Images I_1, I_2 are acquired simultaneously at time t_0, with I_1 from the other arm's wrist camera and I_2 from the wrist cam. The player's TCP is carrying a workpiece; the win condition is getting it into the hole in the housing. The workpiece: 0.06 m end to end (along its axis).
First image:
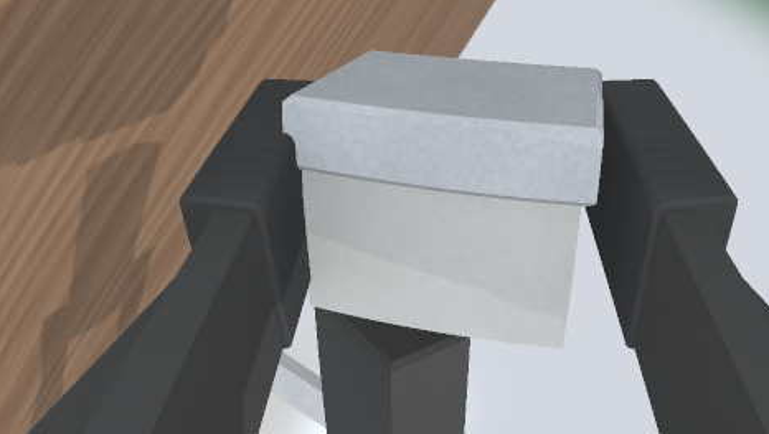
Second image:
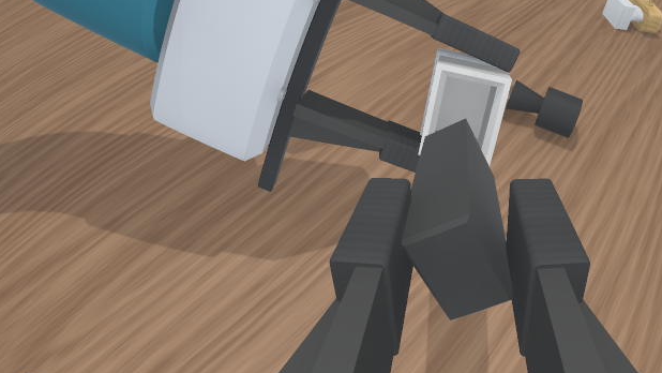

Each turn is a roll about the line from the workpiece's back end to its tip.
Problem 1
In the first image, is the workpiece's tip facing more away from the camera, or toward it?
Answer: toward

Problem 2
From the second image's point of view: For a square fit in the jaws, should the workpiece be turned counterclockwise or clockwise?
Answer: clockwise
